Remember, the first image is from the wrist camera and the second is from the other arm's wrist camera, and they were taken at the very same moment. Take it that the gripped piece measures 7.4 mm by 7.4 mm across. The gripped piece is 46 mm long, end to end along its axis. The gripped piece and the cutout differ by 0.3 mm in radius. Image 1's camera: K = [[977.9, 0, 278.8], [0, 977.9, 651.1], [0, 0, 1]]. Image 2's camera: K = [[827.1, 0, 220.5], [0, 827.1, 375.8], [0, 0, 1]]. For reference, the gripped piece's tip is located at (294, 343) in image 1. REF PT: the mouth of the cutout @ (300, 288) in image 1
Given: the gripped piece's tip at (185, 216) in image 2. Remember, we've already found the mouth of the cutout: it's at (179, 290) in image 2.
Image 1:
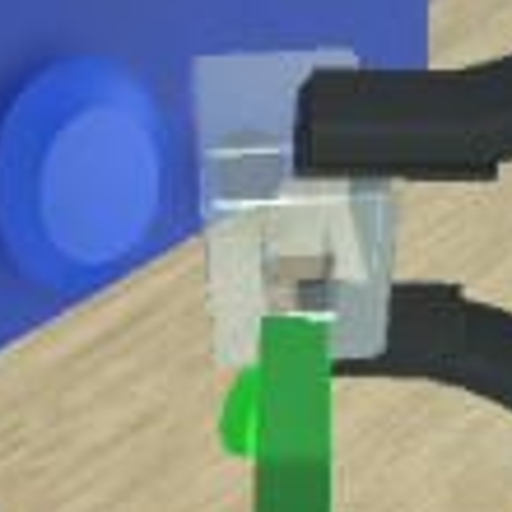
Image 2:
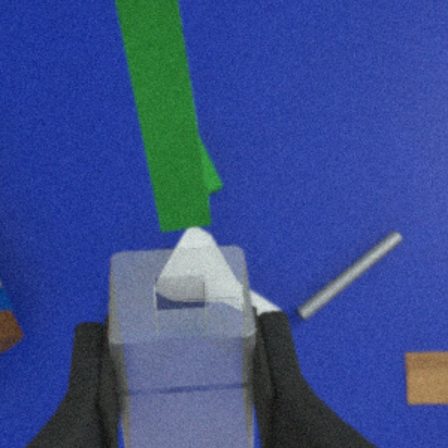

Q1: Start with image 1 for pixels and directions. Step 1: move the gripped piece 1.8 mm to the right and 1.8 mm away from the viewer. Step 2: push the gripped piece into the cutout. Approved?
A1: Not yet. Tilt the gripped piece's tail end 7° to the right and 5° toward the viewer, pivoting on its leading end. Then make that move, and push it straight in.
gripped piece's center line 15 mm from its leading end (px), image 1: (293, 447)
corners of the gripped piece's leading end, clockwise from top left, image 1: (260, 317), (328, 317), (326, 368), (261, 368)
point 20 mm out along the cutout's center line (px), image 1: (319, 398)
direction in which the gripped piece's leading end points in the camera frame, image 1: [0.01, -0.87, 0.49]
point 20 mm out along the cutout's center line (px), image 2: (172, 180)
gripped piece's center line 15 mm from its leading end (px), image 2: (168, 119)
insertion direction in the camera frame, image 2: [0.01, 0.69, 0.72]
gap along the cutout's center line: 12.5 mm
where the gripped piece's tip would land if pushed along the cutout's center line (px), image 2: (188, 281)
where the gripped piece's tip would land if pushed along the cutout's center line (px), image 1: (283, 277)
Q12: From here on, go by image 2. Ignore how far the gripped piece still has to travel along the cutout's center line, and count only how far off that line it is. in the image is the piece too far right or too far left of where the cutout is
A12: too far right
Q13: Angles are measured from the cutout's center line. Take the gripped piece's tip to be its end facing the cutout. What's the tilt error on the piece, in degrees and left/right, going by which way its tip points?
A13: 6° right
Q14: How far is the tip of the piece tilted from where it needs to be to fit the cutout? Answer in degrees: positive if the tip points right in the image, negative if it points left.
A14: +6°
